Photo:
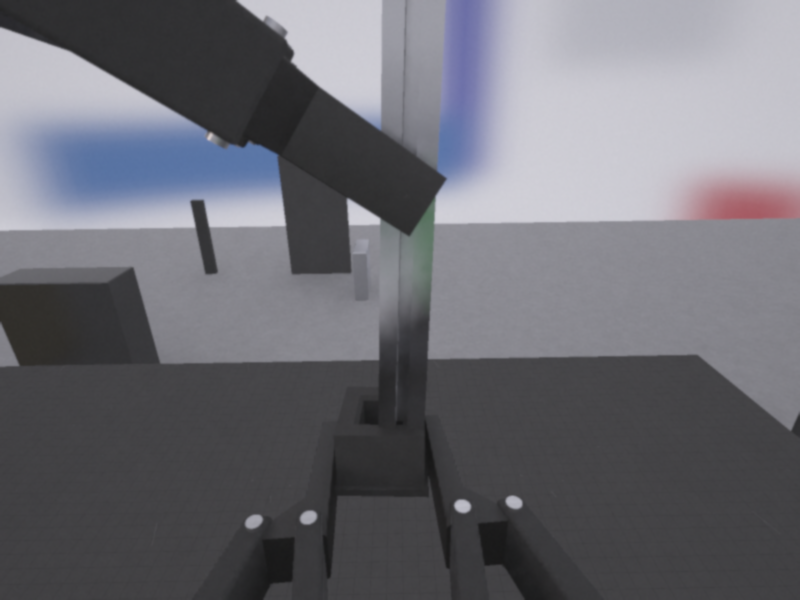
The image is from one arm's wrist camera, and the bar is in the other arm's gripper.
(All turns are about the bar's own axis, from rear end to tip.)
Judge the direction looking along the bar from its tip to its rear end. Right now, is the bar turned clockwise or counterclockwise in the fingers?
counterclockwise
